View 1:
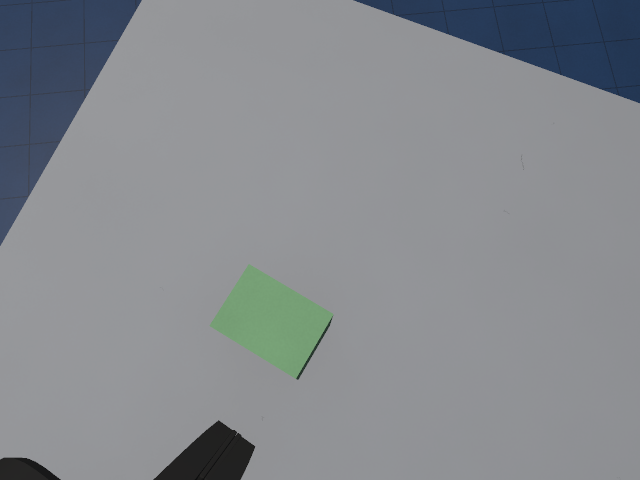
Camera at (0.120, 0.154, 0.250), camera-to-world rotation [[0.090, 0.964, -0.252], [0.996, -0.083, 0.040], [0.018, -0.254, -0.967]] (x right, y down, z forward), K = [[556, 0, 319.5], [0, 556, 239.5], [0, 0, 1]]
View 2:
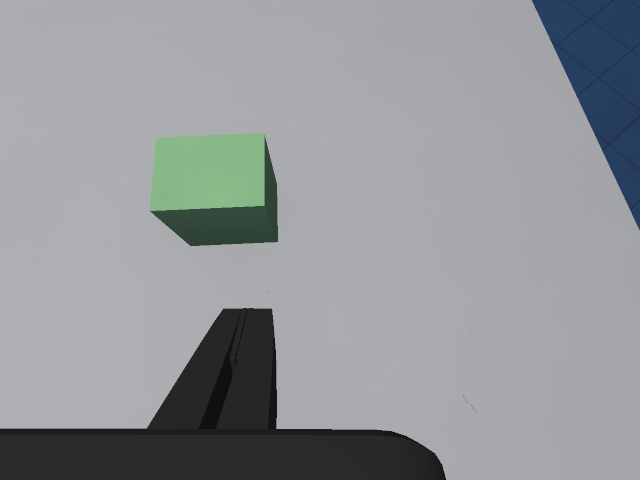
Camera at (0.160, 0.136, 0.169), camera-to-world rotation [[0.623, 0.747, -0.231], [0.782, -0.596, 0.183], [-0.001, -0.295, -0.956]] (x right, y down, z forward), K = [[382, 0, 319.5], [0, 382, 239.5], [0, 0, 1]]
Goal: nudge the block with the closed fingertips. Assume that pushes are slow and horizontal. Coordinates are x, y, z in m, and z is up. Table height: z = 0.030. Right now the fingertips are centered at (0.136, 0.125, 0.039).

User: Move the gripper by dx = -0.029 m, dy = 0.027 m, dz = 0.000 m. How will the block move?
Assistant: It slides, and turns counterclockwise by about 25° (seen from above).

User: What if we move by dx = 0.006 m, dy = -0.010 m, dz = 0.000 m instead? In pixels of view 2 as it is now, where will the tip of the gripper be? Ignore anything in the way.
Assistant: (236, 355)

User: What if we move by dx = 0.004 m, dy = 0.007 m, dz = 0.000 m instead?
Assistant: (275, 317)

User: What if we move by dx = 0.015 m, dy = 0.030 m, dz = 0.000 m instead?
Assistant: (346, 299)
